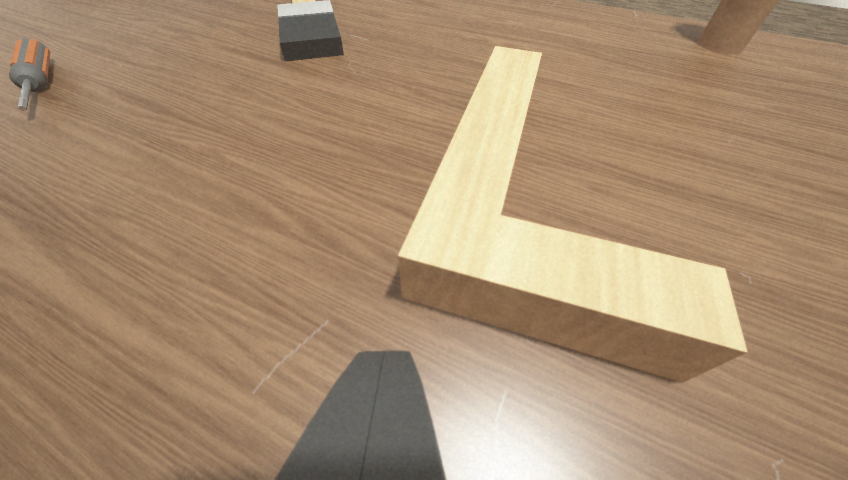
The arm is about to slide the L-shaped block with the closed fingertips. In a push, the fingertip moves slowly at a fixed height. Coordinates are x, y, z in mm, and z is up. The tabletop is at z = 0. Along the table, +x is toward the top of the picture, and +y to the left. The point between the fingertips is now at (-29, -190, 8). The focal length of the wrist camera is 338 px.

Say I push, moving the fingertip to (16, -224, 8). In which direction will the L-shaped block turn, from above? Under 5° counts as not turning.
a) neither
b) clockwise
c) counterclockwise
a
